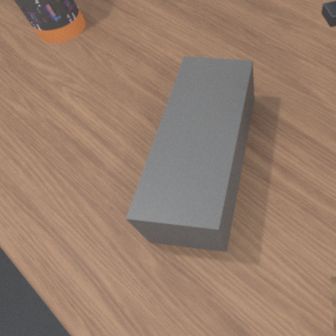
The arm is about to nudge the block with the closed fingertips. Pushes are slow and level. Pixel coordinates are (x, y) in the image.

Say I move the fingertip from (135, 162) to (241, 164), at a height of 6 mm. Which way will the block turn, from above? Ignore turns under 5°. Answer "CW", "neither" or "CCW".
CCW
